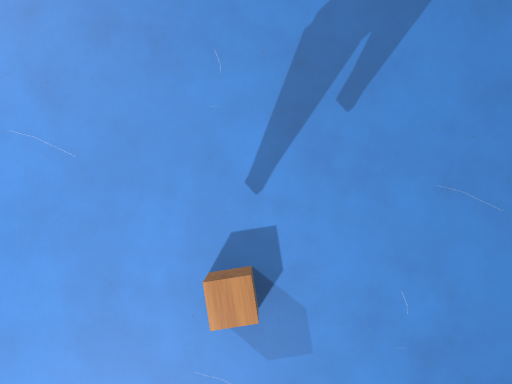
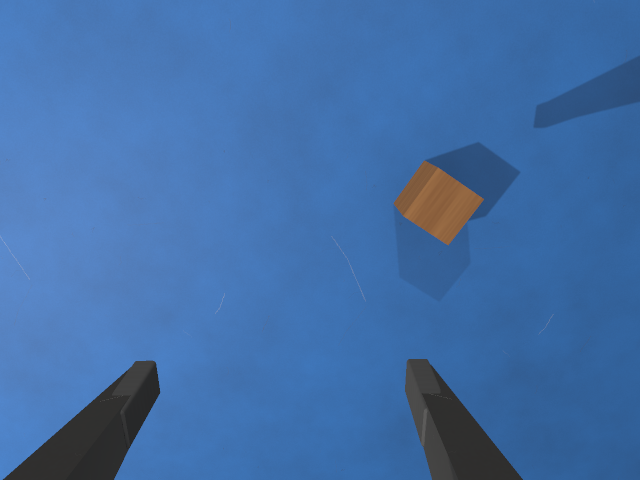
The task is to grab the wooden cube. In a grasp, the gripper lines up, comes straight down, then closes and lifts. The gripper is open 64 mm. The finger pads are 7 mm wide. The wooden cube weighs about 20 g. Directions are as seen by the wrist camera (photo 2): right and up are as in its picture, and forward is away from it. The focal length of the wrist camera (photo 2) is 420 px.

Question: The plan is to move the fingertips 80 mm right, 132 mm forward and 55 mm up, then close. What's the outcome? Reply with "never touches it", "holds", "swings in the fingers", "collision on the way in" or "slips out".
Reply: holds

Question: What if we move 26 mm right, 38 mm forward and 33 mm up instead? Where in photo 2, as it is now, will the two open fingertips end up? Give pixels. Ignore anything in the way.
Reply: [273, 248] and [456, 246]

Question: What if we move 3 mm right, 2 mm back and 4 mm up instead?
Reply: [167, 362] and [418, 360]

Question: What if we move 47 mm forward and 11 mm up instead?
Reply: [207, 306] and [379, 305]

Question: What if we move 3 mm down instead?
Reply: [158, 387] and [405, 386]

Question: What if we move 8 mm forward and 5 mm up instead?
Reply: [170, 349] and [399, 347]

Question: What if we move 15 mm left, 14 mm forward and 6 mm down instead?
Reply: [127, 381] and [345, 379]

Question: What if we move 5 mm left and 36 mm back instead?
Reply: [50, 443] and [416, 440]

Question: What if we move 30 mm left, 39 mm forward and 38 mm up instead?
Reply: [116, 233] and [297, 232]
